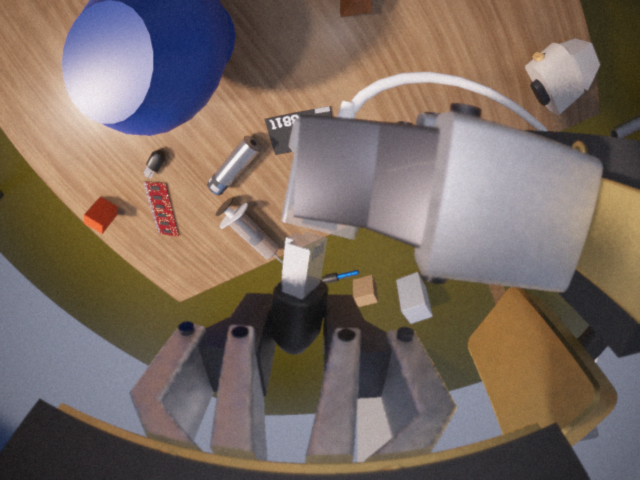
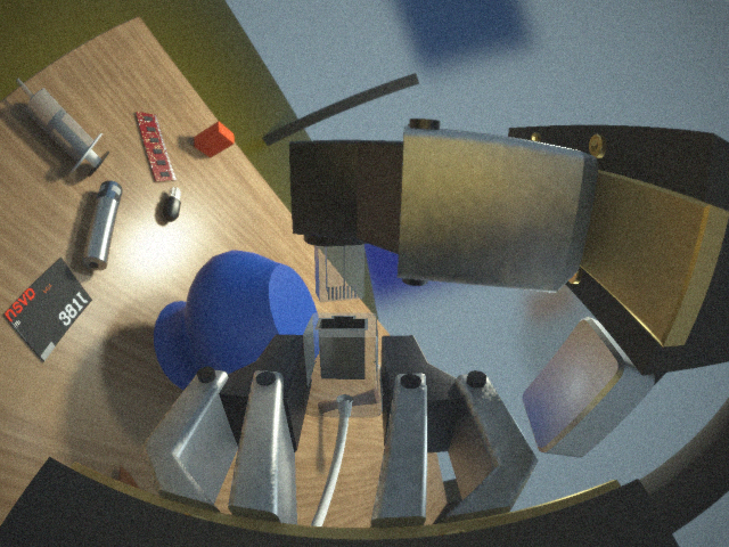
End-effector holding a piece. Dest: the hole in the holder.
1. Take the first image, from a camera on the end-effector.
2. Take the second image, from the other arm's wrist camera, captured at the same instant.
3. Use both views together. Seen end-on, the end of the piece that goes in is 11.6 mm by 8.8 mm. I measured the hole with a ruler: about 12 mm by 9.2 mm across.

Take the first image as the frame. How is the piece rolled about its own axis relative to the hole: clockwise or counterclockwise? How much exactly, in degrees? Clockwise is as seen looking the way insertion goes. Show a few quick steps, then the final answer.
Across its tip, its midline runs from (294, 235) to (323, 244)
Matched to the hole, that would run from (292, 237) to (324, 242)
So it's rolled about 18° counterclockwise
So: 18 degrees counterclockwise

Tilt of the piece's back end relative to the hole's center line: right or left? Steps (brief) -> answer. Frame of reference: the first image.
Tip at (308, 240)
30 mm back along its center line: (296, 326)
If it were straight, that would be at (289, 324)
The difference has a component of 7.2 px right
At about 3.13 px/mm, that's 7.2 / 3.13 = 2.3 mm
Its back end leans asin(2.3 / 30) = 4° that way, so its tip points left
So: Right

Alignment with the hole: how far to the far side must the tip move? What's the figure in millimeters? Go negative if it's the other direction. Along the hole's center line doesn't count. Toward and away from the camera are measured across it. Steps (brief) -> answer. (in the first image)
The first image: tip at (308, 240), hole at (321, 219)
The second image: tip at (339, 296), hole at (342, 323)
Let g be the gap along the axis, d the offset away from the first image's camera, and s the offset to the right in the first image
s ≈ -2.2 mm
In the first image it looks 6.3 mm out along the axis: 0.95 g - 0.3 d = 6.3
In the second image it looks -0.7 mm across the axis (right is positive): -0.99 d - 0.13 s = -0.7
Solving: g = 6.9 mm, d = 1.0 mm
So: -1.0

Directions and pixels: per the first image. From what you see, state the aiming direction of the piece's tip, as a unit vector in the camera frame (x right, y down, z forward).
[0.14, -0.92, -0.36]

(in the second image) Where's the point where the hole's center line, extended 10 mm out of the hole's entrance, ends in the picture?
(341, 287)

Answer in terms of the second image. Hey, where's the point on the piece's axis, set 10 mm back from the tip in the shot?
(338, 259)

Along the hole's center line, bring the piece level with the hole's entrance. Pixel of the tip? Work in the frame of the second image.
(339, 320)

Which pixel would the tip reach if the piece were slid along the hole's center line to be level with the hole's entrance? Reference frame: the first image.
(313, 216)
